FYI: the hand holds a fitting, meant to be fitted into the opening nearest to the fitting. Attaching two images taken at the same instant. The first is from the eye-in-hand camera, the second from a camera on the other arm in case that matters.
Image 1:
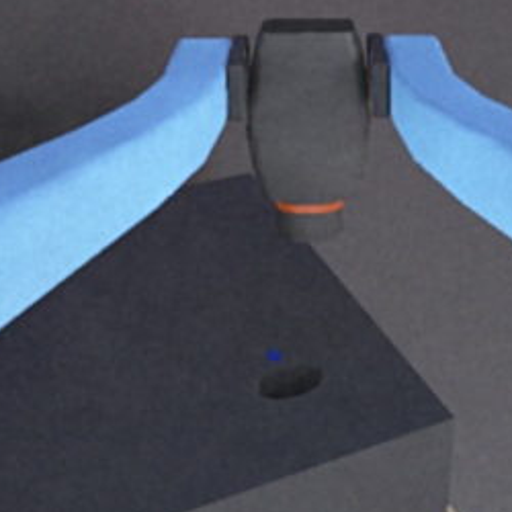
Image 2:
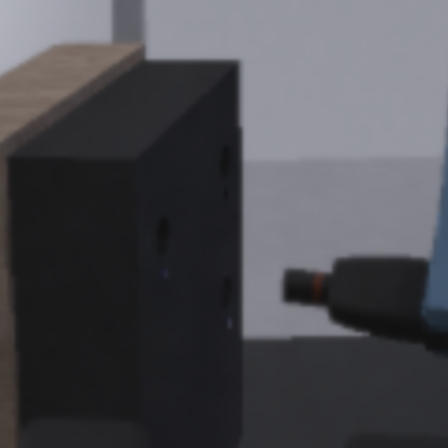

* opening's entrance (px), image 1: (290, 382)
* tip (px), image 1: (310, 235)
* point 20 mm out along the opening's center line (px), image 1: (293, 259)
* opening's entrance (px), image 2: (162, 237)
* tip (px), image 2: (285, 285)
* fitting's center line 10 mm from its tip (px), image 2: (352, 293)
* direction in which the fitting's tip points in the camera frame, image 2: [-0.97, -0.14, 0.21]
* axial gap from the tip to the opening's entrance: 19 mm
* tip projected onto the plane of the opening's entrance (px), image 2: (156, 281)
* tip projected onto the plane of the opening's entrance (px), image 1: (306, 349)
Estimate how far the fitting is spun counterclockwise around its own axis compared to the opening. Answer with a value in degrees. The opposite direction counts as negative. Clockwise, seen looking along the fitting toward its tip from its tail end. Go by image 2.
-26
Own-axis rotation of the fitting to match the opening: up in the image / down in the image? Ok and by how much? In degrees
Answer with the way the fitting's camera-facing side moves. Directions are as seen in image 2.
26° down
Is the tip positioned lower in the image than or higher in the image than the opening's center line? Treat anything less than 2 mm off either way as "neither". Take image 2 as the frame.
lower
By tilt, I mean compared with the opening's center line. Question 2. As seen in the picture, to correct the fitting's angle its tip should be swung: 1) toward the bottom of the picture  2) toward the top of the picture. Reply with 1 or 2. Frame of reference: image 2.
1
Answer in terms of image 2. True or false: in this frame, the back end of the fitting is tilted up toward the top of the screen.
False
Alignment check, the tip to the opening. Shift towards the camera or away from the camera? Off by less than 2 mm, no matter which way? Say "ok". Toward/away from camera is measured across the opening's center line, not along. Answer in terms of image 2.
away
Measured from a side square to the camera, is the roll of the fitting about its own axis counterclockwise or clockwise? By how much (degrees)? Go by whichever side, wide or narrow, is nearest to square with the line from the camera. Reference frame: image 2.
Hard to tell from this view: somewhere between 21° clockwise and 7° counterclockwise. I'd look again from closer, or from another side.
